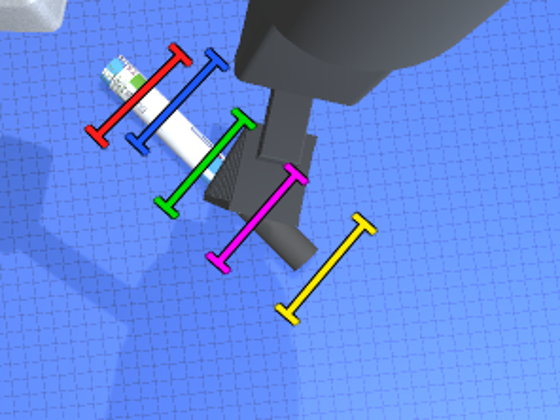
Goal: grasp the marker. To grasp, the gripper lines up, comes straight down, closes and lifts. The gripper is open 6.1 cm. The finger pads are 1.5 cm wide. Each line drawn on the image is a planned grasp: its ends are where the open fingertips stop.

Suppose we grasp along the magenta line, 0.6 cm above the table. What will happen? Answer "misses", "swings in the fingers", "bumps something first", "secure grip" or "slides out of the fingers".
secure grip
